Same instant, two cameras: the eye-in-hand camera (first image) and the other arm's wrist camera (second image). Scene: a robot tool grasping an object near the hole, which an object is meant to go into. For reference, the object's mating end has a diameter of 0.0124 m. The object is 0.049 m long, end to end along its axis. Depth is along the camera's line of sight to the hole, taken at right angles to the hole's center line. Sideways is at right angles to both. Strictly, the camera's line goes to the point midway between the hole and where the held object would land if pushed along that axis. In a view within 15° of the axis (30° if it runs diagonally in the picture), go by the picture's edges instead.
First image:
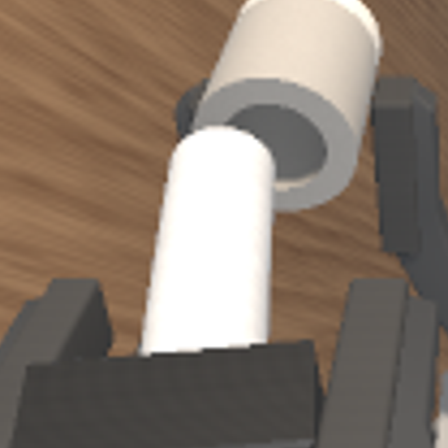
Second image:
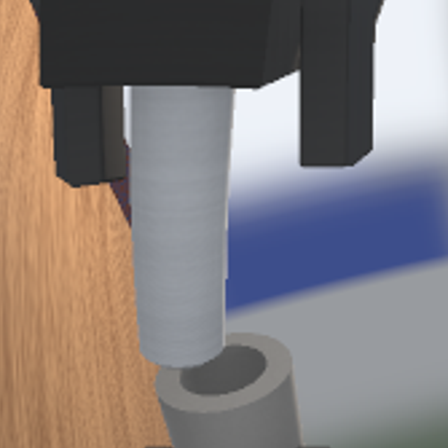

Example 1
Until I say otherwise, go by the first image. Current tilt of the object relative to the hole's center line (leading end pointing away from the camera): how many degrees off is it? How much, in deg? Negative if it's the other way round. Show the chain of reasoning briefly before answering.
If it were straight, the object would be seen about 44° from end-on
It's seen about 39° from end-on
Its rear end leans 44 - 39 = 5° closer to the camera, so its leading end points farther from the camera
So: 5
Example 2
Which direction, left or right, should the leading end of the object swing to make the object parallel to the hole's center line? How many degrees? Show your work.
Leading end at (223, 164)
30 mm back along its center line: (203, 365)
If it were straight, that would be at (155, 371)
The difference has a component of 44.2 px right
At about 10.31 px/mm, that's 44.2 / 10.31 = 4.3 mm
Its rear end leans asin(4.3 / 30) = 8° that way, so its leading end points left
So: Right, 8°
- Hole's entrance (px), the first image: (273, 147)
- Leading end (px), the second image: (182, 349)
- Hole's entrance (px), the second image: (222, 368)
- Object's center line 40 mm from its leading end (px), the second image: (185, 58)
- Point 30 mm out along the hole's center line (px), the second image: (185, 163)
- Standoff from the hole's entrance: 3.3 mm
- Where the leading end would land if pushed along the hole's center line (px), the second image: (187, 369)
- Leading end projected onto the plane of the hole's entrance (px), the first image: (229, 146)
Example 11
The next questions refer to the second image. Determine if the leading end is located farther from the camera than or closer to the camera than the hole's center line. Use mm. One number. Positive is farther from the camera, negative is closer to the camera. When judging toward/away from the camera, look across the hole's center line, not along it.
2.3
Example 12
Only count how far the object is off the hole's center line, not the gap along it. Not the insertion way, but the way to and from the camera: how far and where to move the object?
2.3 mm closer to the camera
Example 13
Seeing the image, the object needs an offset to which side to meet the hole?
The right
